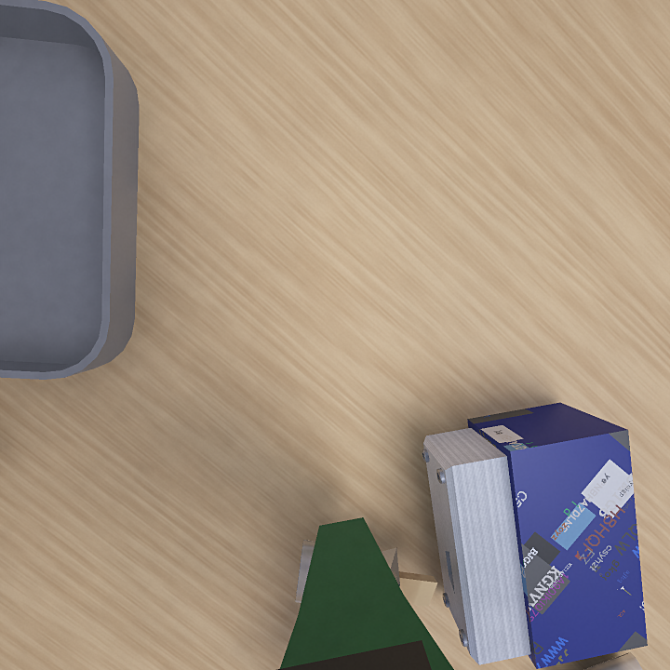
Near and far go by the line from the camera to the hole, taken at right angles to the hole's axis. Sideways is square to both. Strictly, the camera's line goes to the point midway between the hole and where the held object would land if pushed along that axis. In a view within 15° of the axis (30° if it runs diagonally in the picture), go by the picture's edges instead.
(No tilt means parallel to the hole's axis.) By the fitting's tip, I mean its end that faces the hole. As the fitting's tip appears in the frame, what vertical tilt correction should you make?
Tip tilted up
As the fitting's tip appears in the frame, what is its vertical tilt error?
Tip tilted down
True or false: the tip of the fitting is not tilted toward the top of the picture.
True
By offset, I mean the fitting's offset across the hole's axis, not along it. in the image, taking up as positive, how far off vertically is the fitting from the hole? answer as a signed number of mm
-5.3 mm
